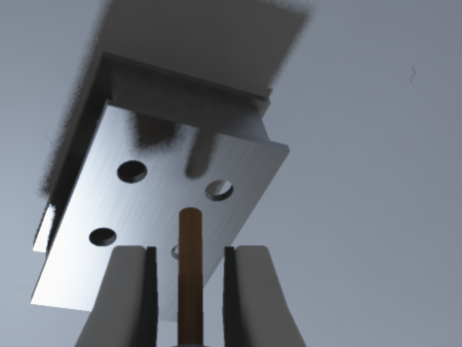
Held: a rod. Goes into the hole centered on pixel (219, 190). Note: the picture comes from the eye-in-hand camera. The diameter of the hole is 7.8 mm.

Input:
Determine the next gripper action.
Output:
Swing the rod's back end 9.8° to the right and 8.2° toward the viewer, pivoting on its tip. Shift the rod 8.6 mm to the right and 1.7 mm away from the viewer. Then guide it straight in.
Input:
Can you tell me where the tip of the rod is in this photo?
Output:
(190, 214)
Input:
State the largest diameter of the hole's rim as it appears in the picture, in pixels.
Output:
29
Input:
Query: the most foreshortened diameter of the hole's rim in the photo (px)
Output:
21
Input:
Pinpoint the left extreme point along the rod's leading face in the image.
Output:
(179, 215)
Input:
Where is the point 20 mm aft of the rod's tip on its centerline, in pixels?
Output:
(190, 283)
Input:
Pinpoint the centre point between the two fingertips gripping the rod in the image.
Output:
(190, 279)
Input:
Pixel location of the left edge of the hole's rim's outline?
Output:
(204, 194)
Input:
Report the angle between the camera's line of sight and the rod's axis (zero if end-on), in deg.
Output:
54.6
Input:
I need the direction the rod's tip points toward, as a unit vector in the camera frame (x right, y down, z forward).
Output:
[0.00, -0.80, 0.60]
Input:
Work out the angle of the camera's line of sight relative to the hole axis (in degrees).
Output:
44.1
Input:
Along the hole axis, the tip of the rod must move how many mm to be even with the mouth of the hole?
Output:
7.7 mm
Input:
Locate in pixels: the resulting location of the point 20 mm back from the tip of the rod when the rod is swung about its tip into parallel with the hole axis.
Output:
(202, 274)
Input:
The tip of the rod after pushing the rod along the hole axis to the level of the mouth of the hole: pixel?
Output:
(186, 193)
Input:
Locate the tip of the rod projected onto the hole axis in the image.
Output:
(224, 211)
